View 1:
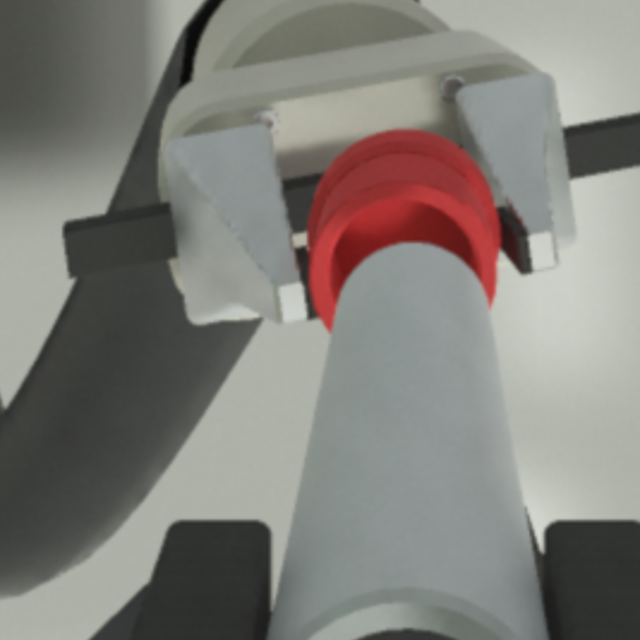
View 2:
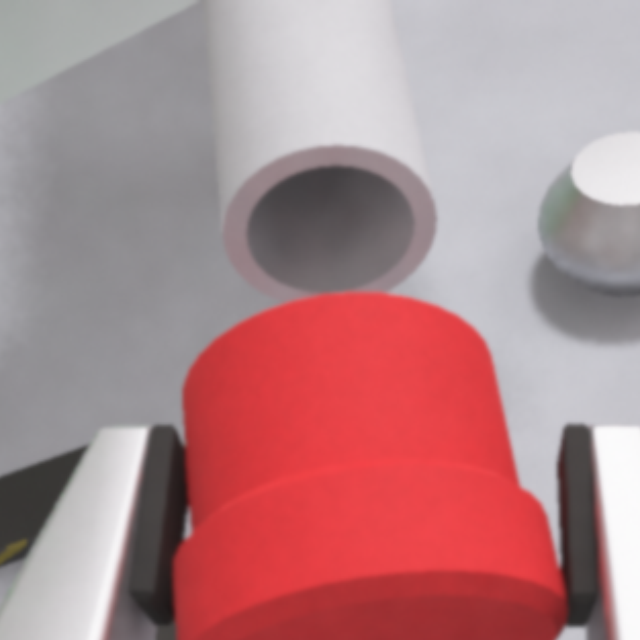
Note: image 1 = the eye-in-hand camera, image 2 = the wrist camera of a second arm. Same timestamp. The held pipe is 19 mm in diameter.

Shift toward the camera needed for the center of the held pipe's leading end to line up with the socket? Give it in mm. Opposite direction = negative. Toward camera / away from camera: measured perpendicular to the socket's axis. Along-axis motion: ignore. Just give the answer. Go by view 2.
-0.1
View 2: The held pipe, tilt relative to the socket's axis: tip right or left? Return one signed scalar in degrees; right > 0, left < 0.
-0.1
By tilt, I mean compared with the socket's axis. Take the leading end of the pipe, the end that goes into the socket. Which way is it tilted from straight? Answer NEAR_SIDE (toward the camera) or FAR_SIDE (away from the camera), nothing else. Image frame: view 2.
NEAR_SIDE
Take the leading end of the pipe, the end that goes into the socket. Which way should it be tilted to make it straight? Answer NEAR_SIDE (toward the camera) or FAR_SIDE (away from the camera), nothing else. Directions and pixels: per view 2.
FAR_SIDE
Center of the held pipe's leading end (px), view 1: (413, 322)
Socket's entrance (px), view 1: (403, 275)
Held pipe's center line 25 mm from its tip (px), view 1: (411, 402)
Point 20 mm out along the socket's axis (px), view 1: (402, 335)
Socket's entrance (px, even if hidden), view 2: (339, 389)
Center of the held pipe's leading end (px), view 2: (331, 233)
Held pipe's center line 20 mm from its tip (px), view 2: (308, 84)
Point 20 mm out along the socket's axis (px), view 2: (312, 203)
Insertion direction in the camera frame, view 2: [0.15, 0.90, -0.40]
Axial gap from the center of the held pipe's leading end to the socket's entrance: 16.2 mm
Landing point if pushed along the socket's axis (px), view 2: (354, 386)
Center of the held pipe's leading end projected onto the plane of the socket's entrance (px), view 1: (412, 275)
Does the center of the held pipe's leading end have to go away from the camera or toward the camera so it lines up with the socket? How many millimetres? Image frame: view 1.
Away, 0.1 mm
